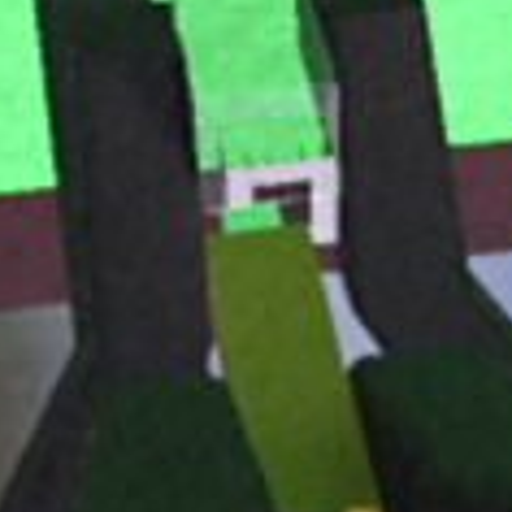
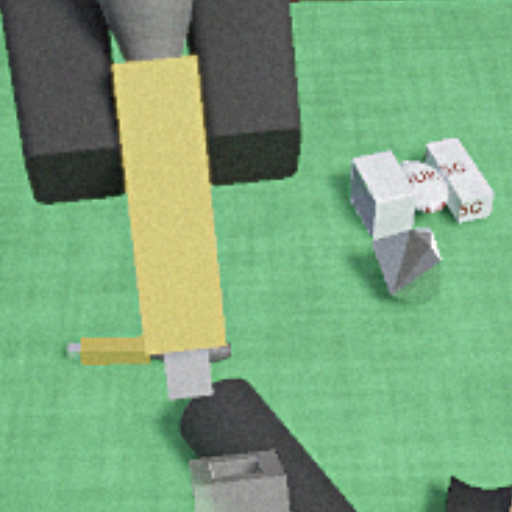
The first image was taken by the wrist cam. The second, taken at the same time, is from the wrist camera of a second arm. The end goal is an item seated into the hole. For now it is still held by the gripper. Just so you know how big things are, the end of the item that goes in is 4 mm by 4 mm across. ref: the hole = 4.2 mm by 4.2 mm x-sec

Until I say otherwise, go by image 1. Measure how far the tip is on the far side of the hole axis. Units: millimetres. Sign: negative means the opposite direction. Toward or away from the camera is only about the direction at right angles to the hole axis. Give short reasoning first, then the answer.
Image 1: tip at [249, 225], hole at [282, 205]
Image 2: tip at [189, 392], hole at [235, 467]
Let g be the gap along the axis, d the offset away from image 1's camera, and s the offset to the right in image 1
s ≈ -2.7 mm
In image 1 it looks 0.8 mm out along the axis: 0.64 g + 0.77 d + 0.01 s = 0.8
In image 2 it looks 7.3 mm out along the axis: 0.96 g - 0.29 d + 0.05 s = 7.3
Solving: g = 6.4 mm, d = -4.3 mm
Final answer: -4.3
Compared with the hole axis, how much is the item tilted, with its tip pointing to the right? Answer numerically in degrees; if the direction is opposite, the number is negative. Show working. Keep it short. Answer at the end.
Tip at [249, 225]
20 mm back along its center line: [293, 429]
If it were straight, that would be at [293, 429]
The difference has a component of 0.0 px to the left
At about 15.91 px/mm, that's 0.0 / 15.91 = 0.0 mm
Its tail end leans asin(0.0 / 20) = 0° that way
Final answer: 0
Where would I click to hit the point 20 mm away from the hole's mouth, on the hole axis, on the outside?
[328, 394]
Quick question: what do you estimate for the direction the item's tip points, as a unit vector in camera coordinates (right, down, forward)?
[-0.12, -0.50, 0.86]
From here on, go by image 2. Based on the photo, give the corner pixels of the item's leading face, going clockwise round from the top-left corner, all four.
[167, 390], [209, 385], [212, 395], [169, 400]
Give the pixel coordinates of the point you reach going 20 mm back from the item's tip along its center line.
[166, 177]
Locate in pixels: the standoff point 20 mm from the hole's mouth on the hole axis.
[212, 249]
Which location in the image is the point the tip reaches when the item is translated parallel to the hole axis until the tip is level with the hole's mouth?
[197, 459]
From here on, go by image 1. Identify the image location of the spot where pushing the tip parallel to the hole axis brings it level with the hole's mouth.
[237, 170]
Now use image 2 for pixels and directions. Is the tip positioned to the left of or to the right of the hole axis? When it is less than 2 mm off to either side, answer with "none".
Left
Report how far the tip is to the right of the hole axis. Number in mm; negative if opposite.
-3.4
